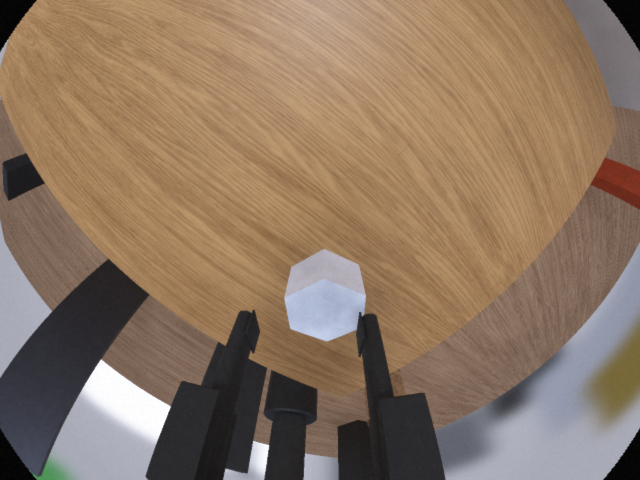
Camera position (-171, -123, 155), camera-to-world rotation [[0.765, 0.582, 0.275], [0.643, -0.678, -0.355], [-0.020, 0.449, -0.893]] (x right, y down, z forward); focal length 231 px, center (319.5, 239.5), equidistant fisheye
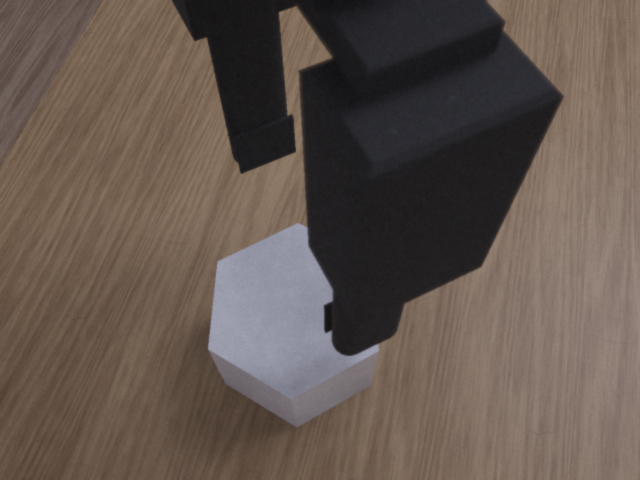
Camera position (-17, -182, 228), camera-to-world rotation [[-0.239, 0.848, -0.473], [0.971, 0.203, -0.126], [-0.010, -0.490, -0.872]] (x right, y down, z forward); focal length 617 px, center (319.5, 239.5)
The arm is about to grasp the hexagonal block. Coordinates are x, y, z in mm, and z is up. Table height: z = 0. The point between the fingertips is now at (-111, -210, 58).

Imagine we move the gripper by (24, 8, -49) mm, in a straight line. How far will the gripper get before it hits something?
About 34 mm

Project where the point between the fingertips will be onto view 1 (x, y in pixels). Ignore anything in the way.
(340, 286)

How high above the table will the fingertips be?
9 mm

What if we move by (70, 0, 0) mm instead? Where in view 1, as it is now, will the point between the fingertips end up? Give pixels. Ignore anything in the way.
(379, 361)

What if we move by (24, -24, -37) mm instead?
(314, 318)
